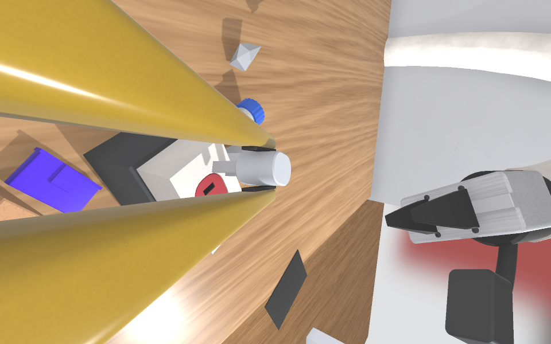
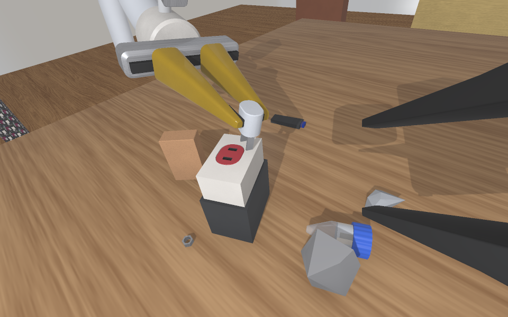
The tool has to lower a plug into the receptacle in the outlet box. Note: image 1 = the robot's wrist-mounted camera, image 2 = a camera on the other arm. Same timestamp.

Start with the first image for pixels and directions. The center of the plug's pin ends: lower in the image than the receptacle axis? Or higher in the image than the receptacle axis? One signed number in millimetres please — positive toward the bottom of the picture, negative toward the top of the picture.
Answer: -17
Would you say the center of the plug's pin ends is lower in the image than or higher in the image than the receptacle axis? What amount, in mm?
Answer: Higher, 17 mm
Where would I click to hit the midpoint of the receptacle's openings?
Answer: (213, 197)
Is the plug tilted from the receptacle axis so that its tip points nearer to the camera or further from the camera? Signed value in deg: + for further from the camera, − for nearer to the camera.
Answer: -6
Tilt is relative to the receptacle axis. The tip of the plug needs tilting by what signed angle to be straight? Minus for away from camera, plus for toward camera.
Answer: -6°
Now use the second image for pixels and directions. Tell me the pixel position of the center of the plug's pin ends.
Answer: (246, 145)
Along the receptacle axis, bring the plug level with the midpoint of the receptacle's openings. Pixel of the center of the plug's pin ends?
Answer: (246, 146)
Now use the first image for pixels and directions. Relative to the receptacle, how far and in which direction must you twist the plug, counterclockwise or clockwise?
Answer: Twist it 43° clockwise.
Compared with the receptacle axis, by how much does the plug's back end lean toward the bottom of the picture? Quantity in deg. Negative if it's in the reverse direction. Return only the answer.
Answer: -11
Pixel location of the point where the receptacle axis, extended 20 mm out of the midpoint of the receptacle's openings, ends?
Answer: (239, 204)
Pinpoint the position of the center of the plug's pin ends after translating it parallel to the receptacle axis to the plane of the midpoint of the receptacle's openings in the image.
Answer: (217, 168)
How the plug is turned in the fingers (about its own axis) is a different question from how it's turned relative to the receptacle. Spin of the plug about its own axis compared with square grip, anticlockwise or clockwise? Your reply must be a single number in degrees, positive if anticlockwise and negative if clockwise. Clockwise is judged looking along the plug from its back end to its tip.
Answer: -10
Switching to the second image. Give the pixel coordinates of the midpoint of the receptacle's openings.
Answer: (230, 153)
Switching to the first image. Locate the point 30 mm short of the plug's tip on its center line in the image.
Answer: (266, 168)
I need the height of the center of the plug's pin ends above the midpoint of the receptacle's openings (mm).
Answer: 1 mm
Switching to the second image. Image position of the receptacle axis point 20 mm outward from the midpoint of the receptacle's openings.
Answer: (226, 135)
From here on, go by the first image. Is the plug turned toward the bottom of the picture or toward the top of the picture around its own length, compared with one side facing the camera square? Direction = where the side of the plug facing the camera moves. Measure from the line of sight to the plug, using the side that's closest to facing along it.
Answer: Up
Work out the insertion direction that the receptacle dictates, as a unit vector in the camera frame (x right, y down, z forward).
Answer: [-0.82, -0.16, 0.55]
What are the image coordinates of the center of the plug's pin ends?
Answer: (219, 168)
